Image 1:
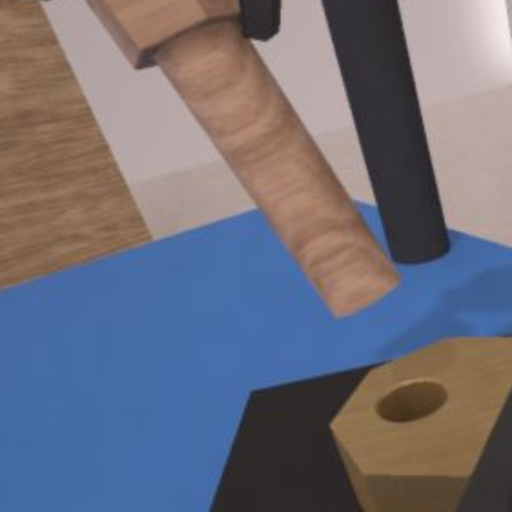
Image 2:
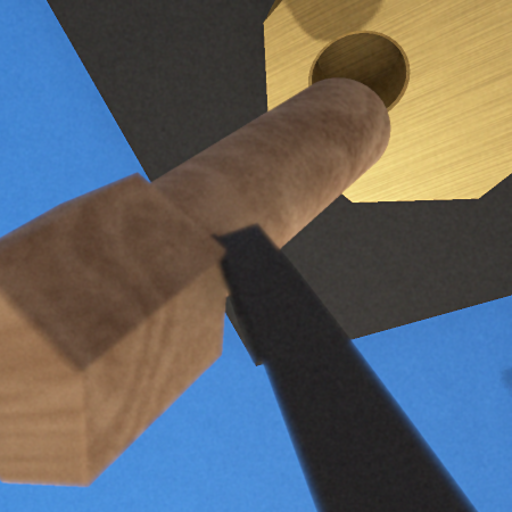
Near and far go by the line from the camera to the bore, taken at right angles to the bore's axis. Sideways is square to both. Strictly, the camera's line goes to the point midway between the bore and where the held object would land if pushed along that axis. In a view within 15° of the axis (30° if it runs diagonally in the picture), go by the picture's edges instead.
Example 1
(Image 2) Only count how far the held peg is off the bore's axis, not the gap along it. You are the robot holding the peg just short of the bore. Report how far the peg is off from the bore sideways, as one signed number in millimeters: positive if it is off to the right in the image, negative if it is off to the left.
-4.3 mm
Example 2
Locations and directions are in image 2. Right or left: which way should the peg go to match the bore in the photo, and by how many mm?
Right, 4.3 mm
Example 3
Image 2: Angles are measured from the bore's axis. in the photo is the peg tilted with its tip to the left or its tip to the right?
right
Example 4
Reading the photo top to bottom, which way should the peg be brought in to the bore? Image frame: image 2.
Toward the top
